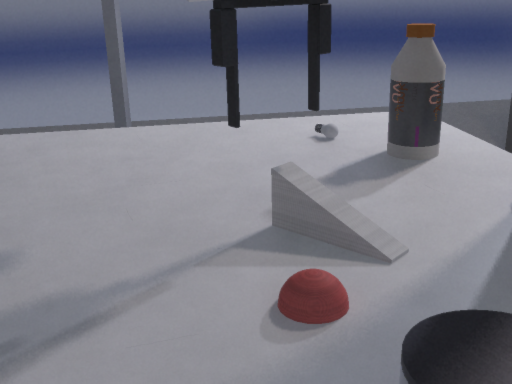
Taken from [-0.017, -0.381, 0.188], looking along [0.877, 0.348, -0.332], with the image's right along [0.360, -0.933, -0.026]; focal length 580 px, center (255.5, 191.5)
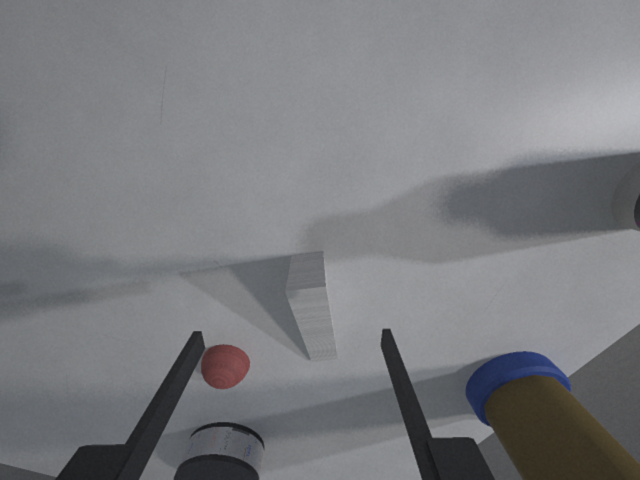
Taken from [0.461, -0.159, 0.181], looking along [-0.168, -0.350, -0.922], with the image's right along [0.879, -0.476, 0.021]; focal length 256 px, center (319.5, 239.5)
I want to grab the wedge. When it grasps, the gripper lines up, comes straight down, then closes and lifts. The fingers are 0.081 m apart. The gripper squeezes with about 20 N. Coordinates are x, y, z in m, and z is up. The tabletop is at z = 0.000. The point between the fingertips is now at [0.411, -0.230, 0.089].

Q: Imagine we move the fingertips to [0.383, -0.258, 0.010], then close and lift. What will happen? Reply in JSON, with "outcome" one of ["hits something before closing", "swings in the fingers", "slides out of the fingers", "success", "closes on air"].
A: {"outcome": "success"}
